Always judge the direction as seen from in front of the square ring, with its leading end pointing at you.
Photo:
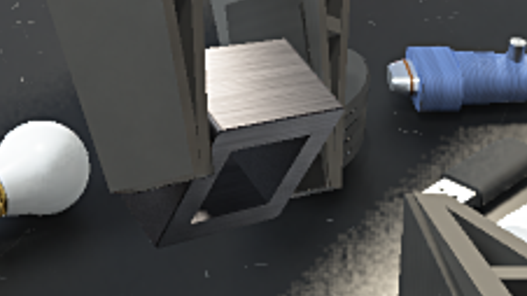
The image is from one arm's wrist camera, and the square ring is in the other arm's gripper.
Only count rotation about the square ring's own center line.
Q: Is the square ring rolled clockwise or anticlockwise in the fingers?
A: anticlockwise
